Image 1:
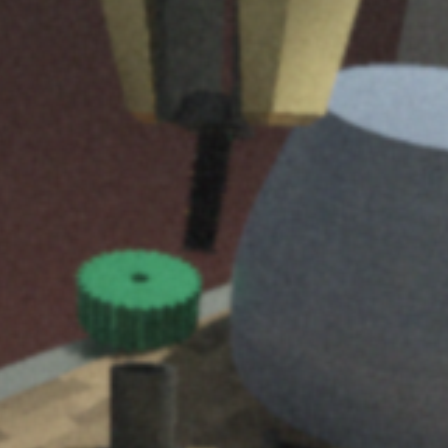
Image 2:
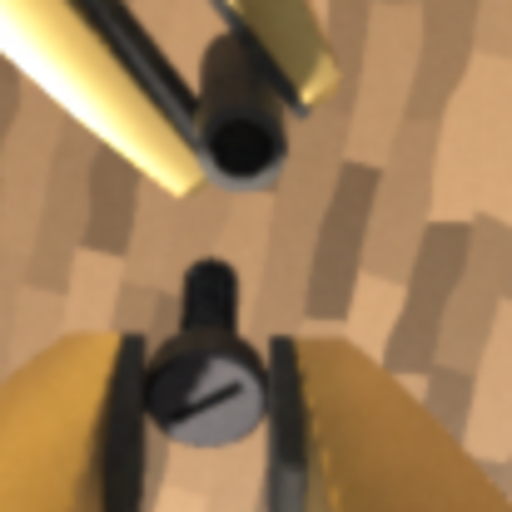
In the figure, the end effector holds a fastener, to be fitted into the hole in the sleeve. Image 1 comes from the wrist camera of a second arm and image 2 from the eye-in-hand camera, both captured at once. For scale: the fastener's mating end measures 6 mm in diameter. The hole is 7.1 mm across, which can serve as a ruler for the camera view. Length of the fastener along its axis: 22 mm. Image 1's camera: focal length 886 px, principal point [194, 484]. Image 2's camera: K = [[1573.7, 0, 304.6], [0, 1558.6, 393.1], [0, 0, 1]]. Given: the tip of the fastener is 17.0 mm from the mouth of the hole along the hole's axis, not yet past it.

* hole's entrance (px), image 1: [142, 368]
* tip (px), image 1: [198, 252]
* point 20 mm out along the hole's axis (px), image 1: [145, 232]
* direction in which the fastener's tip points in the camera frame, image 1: [-0.15, 0.97, 0.20]
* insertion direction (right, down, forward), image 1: [-0.04, 0.94, 0.34]
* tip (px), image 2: [211, 280]
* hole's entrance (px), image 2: [241, 149]
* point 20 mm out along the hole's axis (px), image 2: [244, 207]
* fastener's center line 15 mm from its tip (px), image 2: [208, 361]
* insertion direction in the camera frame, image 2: [-0.05, -0.43, 0.90]
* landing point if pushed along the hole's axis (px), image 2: [212, 225]
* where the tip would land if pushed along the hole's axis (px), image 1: [193, 362]

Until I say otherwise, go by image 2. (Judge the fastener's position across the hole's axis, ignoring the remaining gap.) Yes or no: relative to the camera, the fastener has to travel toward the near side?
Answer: Yes

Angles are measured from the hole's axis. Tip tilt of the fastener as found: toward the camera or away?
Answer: As found, the tip is tilted 10° toward the camera.

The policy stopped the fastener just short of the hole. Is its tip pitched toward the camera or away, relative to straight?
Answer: Its tip is pitched toward the camera.

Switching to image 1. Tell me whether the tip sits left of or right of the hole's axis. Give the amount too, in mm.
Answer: 8 mm right
